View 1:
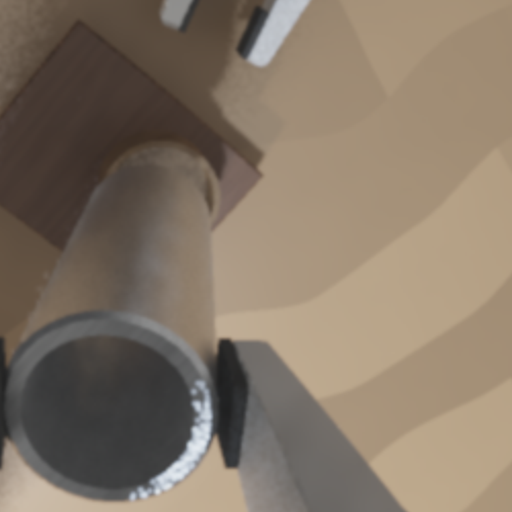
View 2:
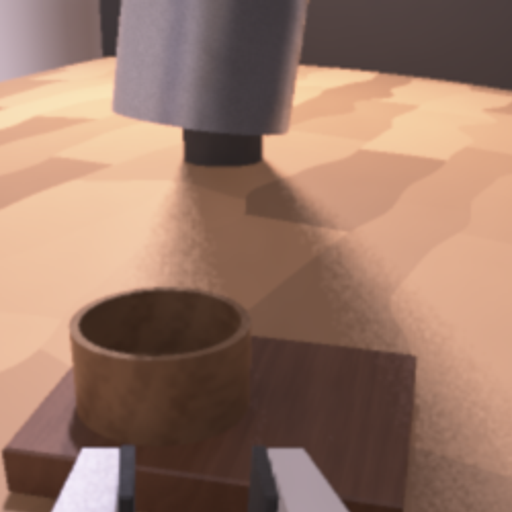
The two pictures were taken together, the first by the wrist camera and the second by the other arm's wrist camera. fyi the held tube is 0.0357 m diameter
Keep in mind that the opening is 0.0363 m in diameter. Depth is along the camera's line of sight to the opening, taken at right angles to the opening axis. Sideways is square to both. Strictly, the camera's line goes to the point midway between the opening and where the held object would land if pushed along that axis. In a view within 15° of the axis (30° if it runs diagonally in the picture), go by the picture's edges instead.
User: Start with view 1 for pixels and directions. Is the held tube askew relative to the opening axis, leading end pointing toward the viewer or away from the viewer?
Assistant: Away
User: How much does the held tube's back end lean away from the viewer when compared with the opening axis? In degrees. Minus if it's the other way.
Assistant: -3.7
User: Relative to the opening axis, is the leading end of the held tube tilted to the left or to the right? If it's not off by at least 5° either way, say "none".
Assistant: Right
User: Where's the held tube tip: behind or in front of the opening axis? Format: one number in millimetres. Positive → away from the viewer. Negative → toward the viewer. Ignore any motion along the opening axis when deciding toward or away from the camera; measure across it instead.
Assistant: -7
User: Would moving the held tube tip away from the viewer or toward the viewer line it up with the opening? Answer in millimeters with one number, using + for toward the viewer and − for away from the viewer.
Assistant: -7
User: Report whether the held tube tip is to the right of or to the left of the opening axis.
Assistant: Left
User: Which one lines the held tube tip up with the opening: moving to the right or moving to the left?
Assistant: Right
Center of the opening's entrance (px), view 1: (160, 200)
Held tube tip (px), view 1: (147, 226)
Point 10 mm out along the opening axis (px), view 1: (163, 208)
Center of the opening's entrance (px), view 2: (159, 320)
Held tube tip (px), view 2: (200, 118)
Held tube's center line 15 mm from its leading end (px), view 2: (209, 46)
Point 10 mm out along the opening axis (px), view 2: (158, 278)
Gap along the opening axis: 45 mm
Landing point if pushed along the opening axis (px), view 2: (203, 320)
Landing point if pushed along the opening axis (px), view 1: (135, 186)
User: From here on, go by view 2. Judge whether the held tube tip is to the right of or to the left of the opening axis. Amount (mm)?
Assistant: Right, 10 mm
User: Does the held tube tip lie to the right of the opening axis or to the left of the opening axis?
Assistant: Right
